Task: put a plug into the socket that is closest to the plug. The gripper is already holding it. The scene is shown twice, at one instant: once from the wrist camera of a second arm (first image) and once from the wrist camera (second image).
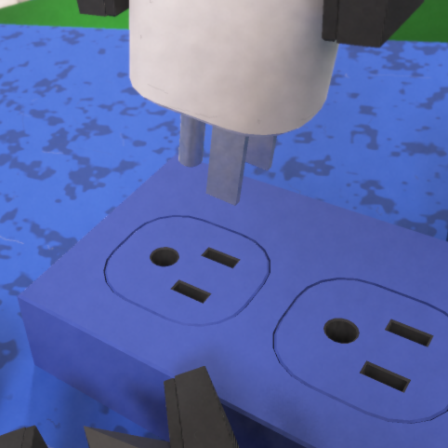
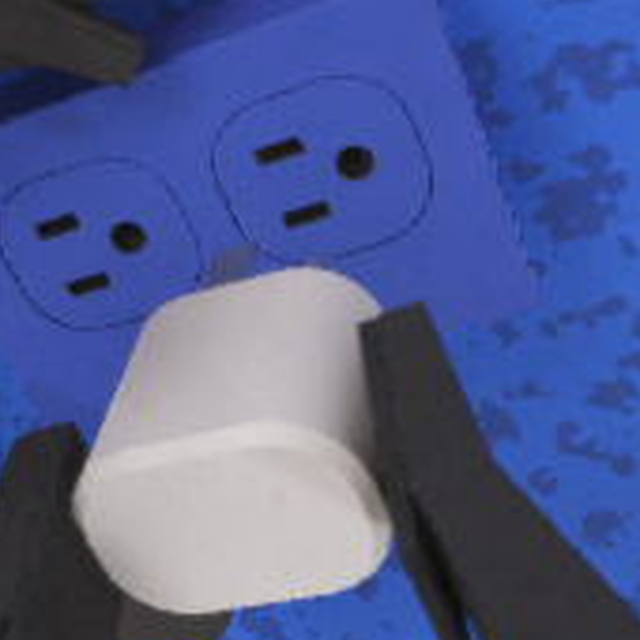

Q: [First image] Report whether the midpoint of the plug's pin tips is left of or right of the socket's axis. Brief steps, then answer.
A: Leading end at x=215, y=171, socket at x=186, y=265
Gap along the axis ≈ 26.5 mm
Pushed straight in, it lands at x=213, y=270
Its miss has a component of 27.4 px right
Scale that way ≈ 4.51 px/mm
Offset = 27.4 / 4.51 = 6.1 mm
Final answer: Right

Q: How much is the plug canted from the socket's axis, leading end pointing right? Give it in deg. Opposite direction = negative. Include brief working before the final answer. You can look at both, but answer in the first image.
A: Leading end at x=215, y=171
30 mm back along its center line: x=231, y=25
If it were straight, that would be at x=219, y=21
The difference has a component of 12.3 px right
At about 6.18 px/mm, that's 12.3 / 6.18 = 2.0 mm
Its rear end leans asin(2.0 / 30) = 4° that way, so its leading end points left
Final answer: -4

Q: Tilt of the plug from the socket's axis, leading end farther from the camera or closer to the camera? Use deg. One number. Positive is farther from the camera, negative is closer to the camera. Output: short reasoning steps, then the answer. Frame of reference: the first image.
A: If it were straight, the plug would be seen about 55° from end-on
It's seen about 52° from end-on
Its rear end leans 55 - 52 = 3° closer to the camera, so its leading end points farther from the camera
Final answer: 3

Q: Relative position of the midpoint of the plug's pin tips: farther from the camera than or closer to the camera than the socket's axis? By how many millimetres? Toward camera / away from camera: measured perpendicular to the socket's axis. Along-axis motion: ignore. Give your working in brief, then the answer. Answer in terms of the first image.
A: The first image: leading end at x=215, y=171, socket at x=186, y=265
The second image: leading end at x=284, y=277, socket at x=321, y=174
Let g be the gap along the axis, d the offset away from the first image's camera, and s the offset to the right in the first image
s ≈ 6.1 mm
In the first image it looks 18.3 mm out along the axis: 0.73 g + 0.68 d - 0.02 s = 18.3
In the second image it looks -4.9 mm across the axis (right is positive): 0.8 d - 0.6 s = -4.9
Solving: g = 26.7 mm, d = -1.6 mm
Final answer: Closer, 1.6 mm
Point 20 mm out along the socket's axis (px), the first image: x=185, y=194
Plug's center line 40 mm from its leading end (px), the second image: x=240, y=469
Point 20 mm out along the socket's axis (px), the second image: x=319, y=233
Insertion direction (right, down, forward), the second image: [0.10, -0.42, 0.90]
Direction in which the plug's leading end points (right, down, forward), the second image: [0.18, -0.44, 0.88]
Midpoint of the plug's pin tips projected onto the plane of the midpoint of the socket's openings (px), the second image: x=292, y=194

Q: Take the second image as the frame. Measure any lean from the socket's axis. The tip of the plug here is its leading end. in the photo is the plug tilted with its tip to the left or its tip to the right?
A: right

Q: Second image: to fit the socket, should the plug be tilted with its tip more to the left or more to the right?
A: left
